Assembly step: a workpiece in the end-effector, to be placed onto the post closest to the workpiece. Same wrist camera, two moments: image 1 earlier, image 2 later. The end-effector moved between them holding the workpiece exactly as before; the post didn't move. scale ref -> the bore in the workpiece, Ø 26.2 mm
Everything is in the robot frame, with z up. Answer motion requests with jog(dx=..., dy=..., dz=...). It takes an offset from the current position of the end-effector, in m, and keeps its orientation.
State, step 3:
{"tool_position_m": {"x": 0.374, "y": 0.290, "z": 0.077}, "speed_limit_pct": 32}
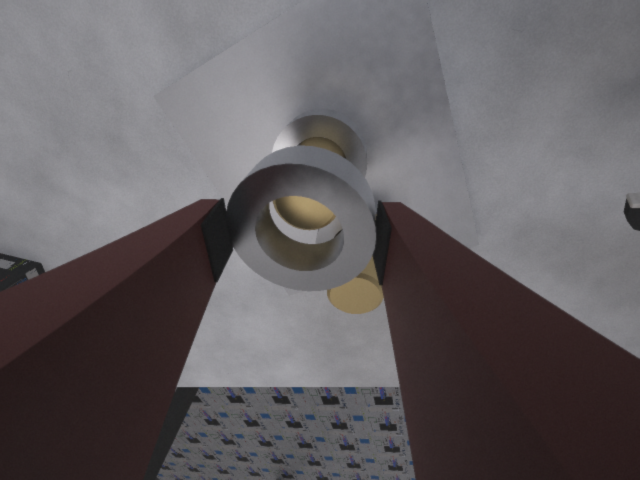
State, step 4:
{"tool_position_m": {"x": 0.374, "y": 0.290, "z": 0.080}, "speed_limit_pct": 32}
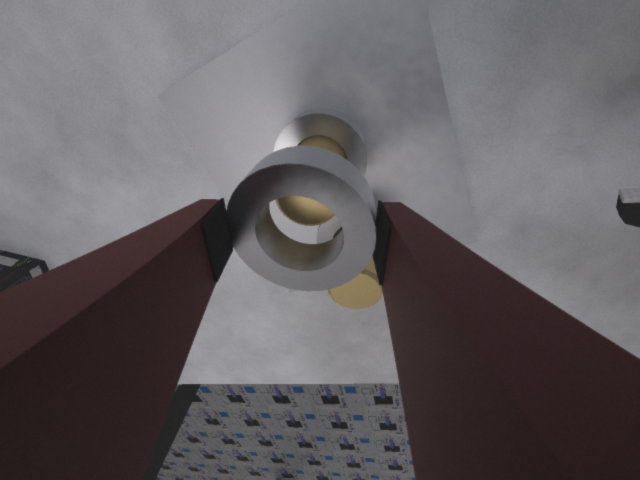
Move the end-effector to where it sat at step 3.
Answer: jog(dx=0.000, dy=0.000, dz=-0.003)
